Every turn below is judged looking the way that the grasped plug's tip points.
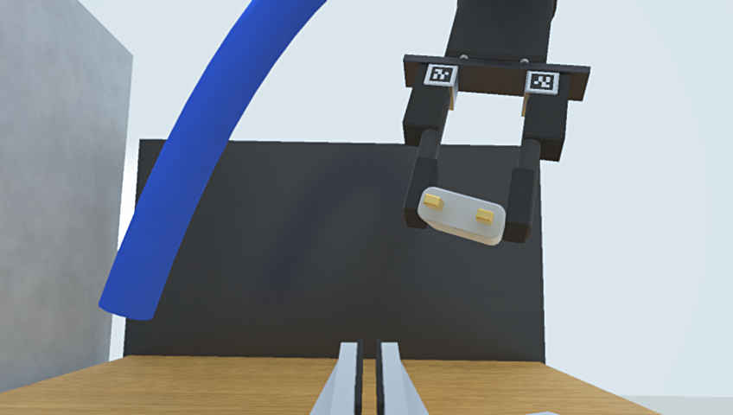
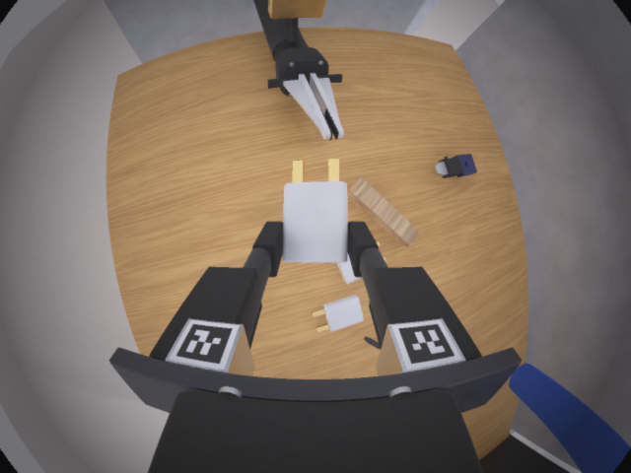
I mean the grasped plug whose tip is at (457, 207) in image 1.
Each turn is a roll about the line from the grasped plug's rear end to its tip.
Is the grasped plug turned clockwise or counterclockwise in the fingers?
counterclockwise
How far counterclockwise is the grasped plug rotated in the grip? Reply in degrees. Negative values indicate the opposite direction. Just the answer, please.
8
